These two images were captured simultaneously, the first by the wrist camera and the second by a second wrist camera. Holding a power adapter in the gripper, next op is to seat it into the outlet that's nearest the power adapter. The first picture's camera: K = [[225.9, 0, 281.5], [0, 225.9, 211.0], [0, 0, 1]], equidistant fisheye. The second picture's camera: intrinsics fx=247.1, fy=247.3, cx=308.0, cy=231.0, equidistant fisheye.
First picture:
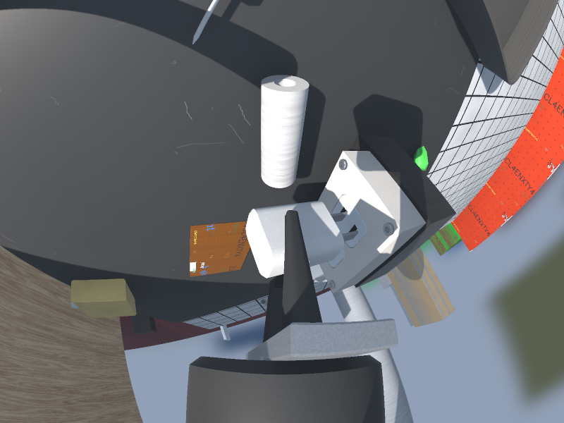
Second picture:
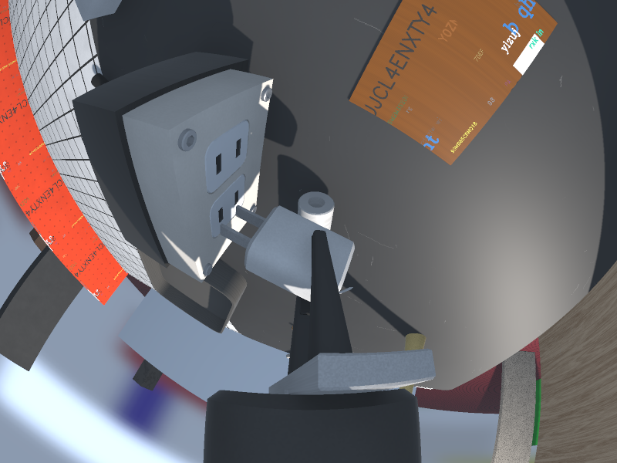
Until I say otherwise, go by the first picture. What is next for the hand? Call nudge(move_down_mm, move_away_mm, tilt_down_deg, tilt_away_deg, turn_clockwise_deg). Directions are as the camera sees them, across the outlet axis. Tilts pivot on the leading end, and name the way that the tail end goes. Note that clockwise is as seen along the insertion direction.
nudge(-2.4, 4.7, 1, 3, 0)
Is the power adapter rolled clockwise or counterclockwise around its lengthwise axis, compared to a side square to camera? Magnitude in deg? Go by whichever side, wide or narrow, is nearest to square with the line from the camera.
28° counterclockwise
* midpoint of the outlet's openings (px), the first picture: (347, 221)
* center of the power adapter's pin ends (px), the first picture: (349, 225)
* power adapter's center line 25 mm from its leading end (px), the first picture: (312, 233)
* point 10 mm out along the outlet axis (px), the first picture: (333, 224)
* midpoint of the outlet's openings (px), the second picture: (228, 206)
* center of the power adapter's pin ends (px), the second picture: (228, 219)
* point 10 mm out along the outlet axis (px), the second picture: (248, 214)
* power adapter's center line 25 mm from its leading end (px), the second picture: (278, 244)
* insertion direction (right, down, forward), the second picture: [-0.91, -0.41, 0.07]
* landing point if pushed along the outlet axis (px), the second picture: (223, 216)
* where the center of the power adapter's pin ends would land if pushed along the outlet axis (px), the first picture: (353, 224)
